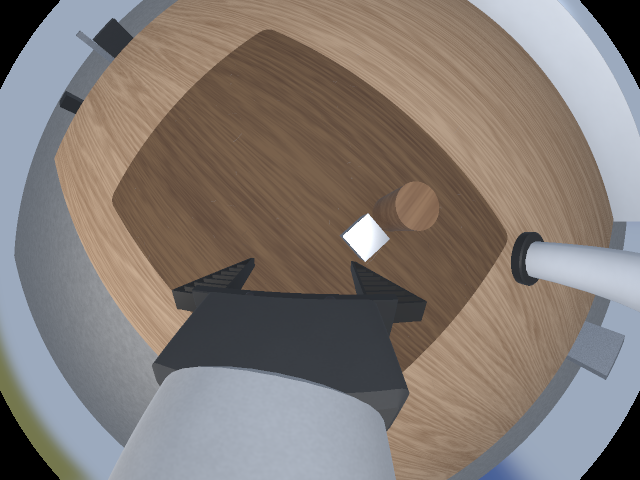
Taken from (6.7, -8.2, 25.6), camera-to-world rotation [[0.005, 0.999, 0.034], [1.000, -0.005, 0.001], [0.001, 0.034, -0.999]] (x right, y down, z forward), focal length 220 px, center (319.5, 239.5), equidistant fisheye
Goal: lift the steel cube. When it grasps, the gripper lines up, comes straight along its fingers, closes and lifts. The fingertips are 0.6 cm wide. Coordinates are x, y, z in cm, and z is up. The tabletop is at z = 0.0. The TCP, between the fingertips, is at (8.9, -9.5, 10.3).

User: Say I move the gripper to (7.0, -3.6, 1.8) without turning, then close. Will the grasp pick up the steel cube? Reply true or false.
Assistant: true

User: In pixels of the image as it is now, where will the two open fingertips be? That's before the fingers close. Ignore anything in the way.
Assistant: (330, 234) and (392, 236)

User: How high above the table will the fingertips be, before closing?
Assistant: 1.8 cm

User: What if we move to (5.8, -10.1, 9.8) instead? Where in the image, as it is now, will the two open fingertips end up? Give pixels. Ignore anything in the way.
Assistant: (247, 219) and (340, 221)

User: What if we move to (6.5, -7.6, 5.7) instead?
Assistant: (288, 229) and (364, 231)
